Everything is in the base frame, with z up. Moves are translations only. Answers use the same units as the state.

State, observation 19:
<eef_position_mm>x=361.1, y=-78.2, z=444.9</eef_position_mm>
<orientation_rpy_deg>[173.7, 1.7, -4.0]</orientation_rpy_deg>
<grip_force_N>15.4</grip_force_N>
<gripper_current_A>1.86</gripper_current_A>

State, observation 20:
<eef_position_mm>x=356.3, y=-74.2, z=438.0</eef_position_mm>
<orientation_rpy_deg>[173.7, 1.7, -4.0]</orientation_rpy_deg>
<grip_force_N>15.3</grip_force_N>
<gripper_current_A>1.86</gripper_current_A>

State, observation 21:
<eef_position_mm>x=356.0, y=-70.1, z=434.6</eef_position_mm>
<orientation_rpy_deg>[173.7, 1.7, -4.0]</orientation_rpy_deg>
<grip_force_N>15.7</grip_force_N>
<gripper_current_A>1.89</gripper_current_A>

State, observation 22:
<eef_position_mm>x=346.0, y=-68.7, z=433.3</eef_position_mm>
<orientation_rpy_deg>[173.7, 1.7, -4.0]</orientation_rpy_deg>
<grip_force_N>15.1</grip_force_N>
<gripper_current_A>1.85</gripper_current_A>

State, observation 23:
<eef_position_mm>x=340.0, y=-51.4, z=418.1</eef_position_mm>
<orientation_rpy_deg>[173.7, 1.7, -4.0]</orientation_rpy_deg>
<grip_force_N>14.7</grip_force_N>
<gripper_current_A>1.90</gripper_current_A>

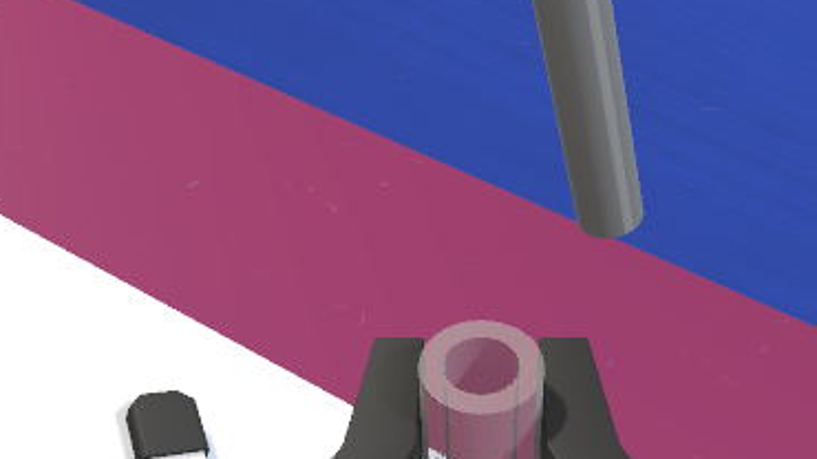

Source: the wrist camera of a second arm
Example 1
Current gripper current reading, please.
1.90 A
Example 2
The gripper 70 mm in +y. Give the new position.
x=340.0, y=18.6, z=418.1
